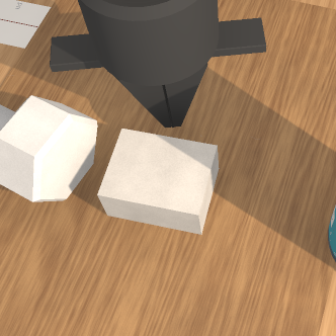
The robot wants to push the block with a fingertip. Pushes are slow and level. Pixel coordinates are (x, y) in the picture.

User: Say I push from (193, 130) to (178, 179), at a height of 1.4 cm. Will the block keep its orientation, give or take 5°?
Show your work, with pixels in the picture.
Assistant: In the picture, it goes mostly down.
The center of mass is at (161, 181).
The push's line passes right of the center of mass.
Pushing down, right of the center of mass, turns it clockwise.
Answer: No.
